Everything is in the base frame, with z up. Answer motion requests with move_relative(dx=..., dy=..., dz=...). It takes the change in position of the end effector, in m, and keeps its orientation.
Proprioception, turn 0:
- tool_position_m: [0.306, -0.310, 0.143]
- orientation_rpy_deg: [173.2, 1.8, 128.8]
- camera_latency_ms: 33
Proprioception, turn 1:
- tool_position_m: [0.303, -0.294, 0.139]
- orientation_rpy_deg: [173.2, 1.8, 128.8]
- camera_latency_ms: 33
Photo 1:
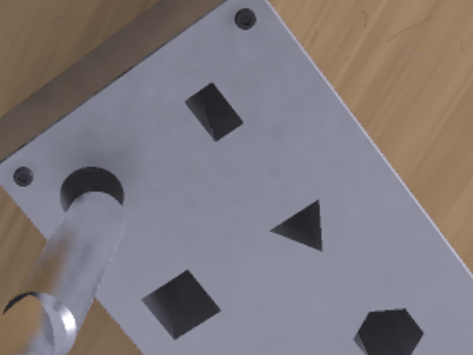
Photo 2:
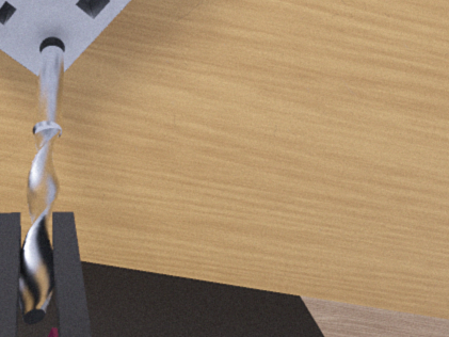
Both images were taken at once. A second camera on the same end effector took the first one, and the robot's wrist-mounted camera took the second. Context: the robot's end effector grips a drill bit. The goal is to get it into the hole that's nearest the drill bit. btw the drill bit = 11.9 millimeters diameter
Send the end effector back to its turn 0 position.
move_relative(dx=0.003, dy=-0.016, dz=0.004)
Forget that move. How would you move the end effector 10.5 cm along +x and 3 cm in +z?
move_relative(dx=0.105, dy=0.000, dz=0.030)
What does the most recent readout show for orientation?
[173.2, 1.8, 128.8]
